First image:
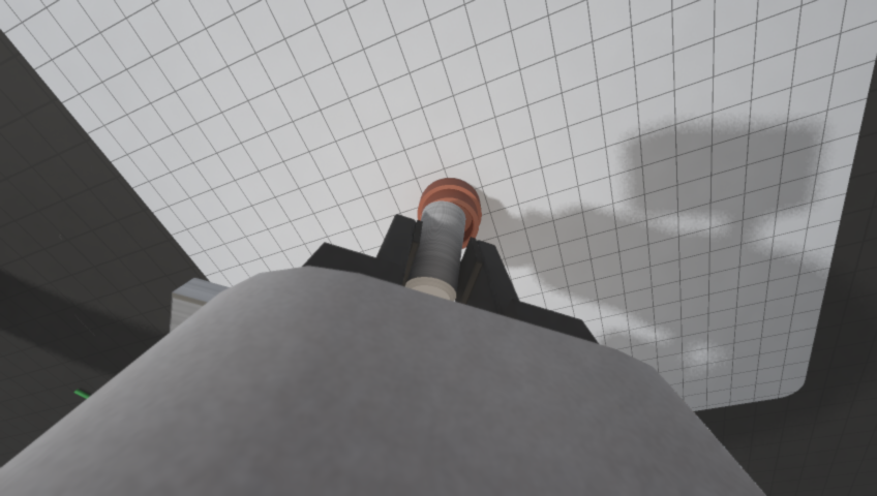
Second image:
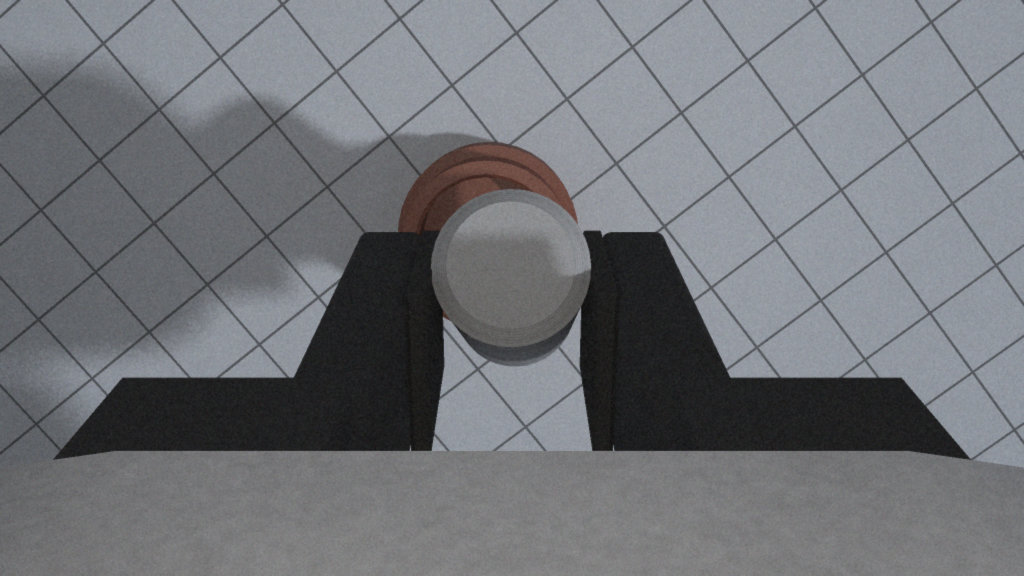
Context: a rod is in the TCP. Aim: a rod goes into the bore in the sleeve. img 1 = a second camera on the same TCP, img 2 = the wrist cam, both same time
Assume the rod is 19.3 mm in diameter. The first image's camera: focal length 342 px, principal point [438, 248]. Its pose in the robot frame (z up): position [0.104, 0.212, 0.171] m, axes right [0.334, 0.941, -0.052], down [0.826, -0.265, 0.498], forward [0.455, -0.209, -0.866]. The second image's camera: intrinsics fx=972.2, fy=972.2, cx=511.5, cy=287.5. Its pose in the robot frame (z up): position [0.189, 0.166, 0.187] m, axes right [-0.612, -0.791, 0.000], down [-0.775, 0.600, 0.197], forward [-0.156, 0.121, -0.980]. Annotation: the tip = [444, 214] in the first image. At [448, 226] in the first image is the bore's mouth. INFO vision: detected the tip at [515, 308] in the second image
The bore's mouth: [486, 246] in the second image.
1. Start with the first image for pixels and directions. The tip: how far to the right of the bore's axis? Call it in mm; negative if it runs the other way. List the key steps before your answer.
Tip at [444, 214], bore at [448, 226]
Gap along the axis ≈ 8.8 mm
Pushed straight in, it lands at [445, 207]
Its miss has a component of 5.0 px to the left
Scale that way ≈ 2.11 px/mm
Offset = 5.0 / 2.11 = 2.4 mm
Final answer: -2.4

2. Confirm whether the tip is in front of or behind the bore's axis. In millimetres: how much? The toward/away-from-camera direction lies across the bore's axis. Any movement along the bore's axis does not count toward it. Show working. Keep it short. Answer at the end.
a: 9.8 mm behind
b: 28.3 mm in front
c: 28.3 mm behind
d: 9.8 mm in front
Tip at [444, 214], bore at [448, 226]
Gap along the axis ≈ 8.8 mm
Pushed straight in, it lands at [445, 207]
Its miss has a component of 18.8 px toward the viewer
Scale that way ≈ 1.92 px/mm
Offset = 18.8 / 1.92 = 9.8 mm
Final answer: d

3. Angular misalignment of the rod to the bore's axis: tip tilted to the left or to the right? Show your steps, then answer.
Tip at [444, 214]
30 mm back along its center line: [434, 267]
If it were straight, that would be at [441, 248]
The difference has a component of 5.6 px to the left
At about 2.65 px/mm, that's 5.6 / 2.65 = 2.1 mm
Its rear end leans asin(2.1 / 30) = 4° that way, so its tip points to the right
Final answer: Right

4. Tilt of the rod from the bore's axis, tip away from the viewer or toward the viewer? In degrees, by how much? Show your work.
If it were straight, the rod would be seen about 24° from end-on
It's seen about 44° from end-on
Its rear end leans 44 - 24 = 20° away from the viewer, so its tip points toward the viewer
Final answer: Toward, 20°
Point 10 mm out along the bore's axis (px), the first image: [448, 235]
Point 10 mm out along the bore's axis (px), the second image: [485, 256]
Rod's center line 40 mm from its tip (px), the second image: [511, 269]
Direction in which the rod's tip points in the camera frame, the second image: [0.02, 0.14, 0.99]
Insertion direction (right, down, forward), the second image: [0.00, -0.20, 0.98]
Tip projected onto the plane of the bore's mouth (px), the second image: [515, 297]

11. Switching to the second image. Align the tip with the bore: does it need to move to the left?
Yes

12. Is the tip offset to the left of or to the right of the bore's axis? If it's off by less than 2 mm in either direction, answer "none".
Right
